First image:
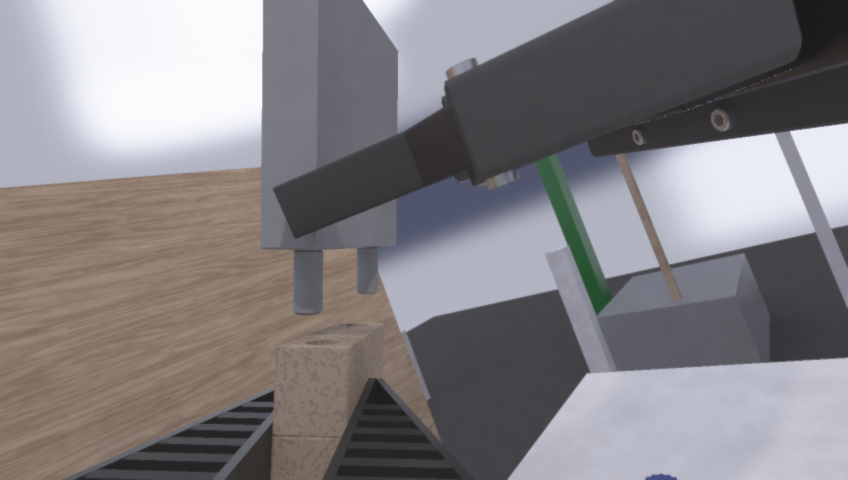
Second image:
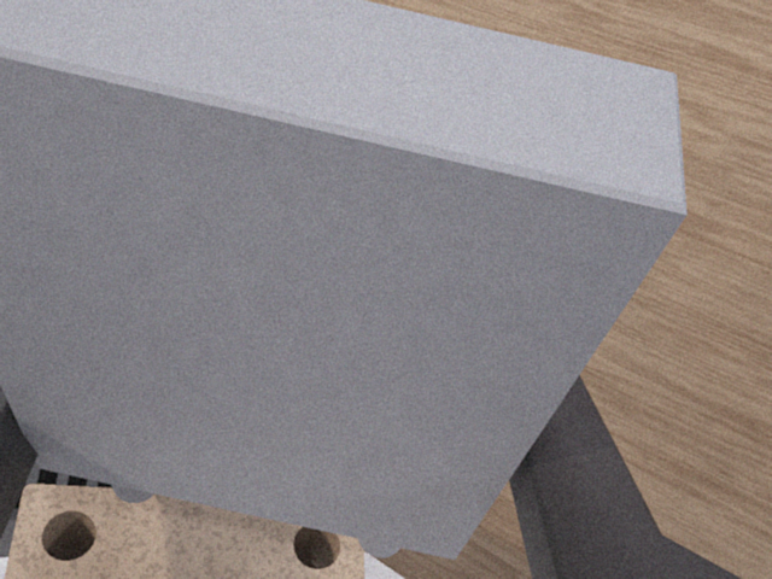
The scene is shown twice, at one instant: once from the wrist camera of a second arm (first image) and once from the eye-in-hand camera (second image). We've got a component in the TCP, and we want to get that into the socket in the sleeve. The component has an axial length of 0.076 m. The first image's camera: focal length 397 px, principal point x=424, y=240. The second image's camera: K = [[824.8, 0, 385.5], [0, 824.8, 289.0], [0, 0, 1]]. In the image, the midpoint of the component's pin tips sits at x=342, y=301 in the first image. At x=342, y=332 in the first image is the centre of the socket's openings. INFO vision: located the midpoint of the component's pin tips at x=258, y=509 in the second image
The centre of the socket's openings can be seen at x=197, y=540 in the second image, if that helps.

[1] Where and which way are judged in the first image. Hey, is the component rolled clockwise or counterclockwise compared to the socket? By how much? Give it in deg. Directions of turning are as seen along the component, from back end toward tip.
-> 12° clockwise

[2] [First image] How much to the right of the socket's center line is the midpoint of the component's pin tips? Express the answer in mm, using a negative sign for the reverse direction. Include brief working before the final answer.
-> Tip at x=342, y=301, socket at x=342, y=332
Gap along the axis ≈ 6.9 mm
Pushed straight in, it lands at x=341, y=328
Its miss has a component of 1.5 px left
Scale that way ≈ 4.11 px/mm
Offset = 1.5 / 4.11 = 0.4 mm
So: -0.4

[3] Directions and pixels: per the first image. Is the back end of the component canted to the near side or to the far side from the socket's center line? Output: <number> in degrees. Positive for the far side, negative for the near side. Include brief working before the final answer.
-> If it were straight, the component would be seen about 87° from end-on
It's seen about 81° from end-on
Its back end leans 87 - 81 = 6° to the near side, so its tip points to the far side
So: -6

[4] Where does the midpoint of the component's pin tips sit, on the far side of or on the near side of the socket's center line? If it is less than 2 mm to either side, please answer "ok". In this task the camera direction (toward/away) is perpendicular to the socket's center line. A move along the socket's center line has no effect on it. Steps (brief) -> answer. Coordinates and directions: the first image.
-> The first image: tip at x=342, y=301, socket at x=342, y=332
The second image: tip at x=258, y=509, socket at x=197, y=540
Let g be the gap along the axis, d the offset away from the first image's camera, and s the offset to the right in the first image
s ≈ -0.4 mm
In the first image it looks 7.8 mm out along the axis: 0.99 g + 0.12 d = 7.8
In the second image it looks 6.9 mm across the axis (right is positive): 0.93 d + 0.38 s = 6.9
Solving: g = 7.0 mm, d = 7.6 mm
So: far side

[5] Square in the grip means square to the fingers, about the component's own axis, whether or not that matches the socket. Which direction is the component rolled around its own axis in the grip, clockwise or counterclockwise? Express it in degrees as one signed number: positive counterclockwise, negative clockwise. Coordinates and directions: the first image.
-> -12

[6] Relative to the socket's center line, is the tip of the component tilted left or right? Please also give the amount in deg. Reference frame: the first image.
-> 1° right

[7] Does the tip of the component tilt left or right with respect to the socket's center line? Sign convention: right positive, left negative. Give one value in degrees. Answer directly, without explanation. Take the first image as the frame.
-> 1

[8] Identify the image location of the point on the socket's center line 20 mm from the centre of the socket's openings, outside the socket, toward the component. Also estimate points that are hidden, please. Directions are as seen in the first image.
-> x=345, y=249

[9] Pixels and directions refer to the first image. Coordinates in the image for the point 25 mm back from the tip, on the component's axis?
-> x=343, y=205

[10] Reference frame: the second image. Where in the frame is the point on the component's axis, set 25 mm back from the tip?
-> x=264, y=424

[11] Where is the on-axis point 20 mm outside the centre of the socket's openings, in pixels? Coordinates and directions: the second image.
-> x=211, y=482

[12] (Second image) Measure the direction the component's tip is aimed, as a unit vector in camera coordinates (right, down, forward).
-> [-0.15, 0.58, 0.80]

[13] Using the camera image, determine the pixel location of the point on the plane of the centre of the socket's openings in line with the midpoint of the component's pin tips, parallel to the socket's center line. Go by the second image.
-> x=252, y=527
